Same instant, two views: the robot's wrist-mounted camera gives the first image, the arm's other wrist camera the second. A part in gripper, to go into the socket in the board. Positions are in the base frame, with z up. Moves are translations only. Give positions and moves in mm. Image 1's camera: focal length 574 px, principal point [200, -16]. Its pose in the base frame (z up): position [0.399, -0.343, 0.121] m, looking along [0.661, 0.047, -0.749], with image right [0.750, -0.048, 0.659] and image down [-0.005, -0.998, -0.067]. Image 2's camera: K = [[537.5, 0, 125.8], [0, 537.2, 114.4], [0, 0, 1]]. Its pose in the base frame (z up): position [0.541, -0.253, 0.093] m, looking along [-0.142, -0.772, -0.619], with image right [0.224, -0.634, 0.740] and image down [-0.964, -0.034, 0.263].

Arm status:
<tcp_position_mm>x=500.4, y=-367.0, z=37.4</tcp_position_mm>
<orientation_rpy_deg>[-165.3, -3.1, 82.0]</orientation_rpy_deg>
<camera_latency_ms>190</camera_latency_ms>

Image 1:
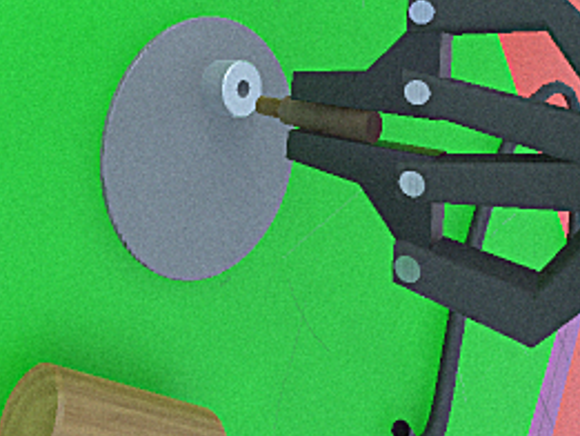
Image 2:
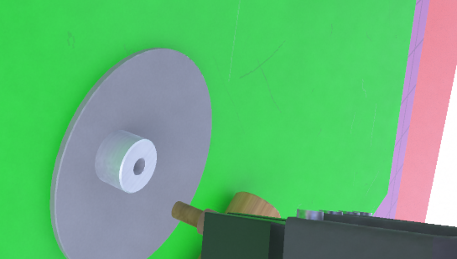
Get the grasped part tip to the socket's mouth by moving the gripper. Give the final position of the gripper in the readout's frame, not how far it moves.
x=507.5, y=-364.9, z=24.7
